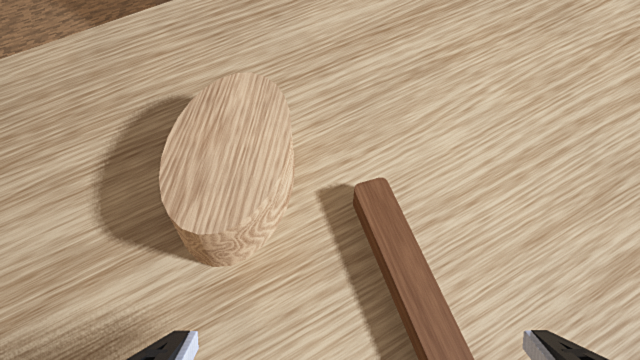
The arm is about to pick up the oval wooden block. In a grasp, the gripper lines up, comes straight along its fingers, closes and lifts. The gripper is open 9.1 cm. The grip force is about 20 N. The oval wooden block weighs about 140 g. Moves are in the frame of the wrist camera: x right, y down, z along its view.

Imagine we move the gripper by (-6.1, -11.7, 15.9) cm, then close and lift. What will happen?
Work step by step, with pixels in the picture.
Open fingertips: (164, 62) and (313, 62)
Their height above the table: 4.4 cm
Way in: clear.
Between the pads: nothing. They close 0.5 cm to the side of it.
Answer: The fingers miss it, and close on air.
